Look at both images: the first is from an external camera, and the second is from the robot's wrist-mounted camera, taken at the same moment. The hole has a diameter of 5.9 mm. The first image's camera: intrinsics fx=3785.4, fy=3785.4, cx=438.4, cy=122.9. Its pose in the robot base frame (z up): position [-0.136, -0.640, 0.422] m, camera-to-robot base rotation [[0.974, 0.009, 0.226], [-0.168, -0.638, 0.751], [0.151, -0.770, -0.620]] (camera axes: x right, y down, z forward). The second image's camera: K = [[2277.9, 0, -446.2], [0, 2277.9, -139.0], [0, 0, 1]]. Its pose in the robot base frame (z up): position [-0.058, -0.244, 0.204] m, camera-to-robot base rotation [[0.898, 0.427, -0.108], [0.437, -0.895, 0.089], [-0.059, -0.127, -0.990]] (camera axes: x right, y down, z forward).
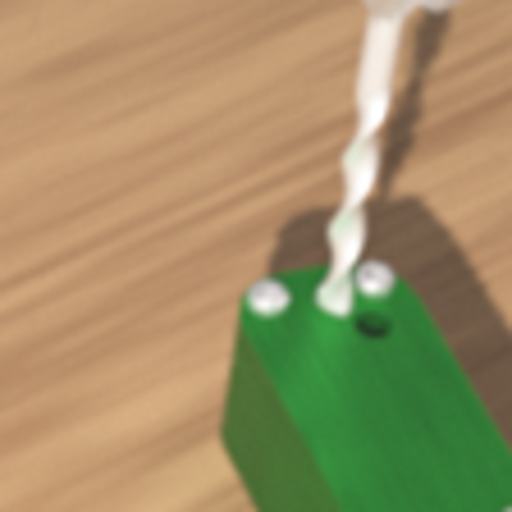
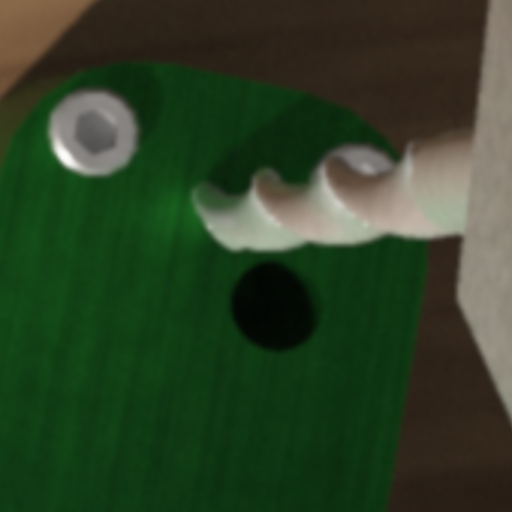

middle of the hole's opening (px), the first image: (373, 324)
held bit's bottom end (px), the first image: (332, 306)
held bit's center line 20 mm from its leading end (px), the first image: (353, 196)
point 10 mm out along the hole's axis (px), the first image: (383, 274)
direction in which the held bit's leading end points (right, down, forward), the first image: [-0.16, 0.82, 0.54]
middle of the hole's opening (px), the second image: (276, 306)
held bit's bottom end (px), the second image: (220, 216)
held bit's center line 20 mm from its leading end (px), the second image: (322, 201)
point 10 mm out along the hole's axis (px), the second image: (317, 316)
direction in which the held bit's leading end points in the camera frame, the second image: [-0.01, 0.19, 0.98]
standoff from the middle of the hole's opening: 0 mm
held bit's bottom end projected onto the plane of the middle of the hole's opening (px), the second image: (219, 216)
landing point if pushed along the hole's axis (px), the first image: (332, 307)

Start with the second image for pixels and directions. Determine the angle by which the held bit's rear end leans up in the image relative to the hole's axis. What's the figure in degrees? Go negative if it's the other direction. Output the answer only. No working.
4

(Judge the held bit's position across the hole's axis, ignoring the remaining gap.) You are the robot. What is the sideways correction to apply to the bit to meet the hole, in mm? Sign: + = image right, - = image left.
+3 mm

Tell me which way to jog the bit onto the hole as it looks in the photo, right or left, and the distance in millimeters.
Right, 3 millimeters

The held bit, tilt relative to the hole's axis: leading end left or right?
left

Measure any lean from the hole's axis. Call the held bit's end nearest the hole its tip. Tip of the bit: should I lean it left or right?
Right.

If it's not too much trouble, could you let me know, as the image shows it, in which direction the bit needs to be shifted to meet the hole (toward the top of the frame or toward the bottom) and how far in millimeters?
Toward the bottom of the frame, 6 mm
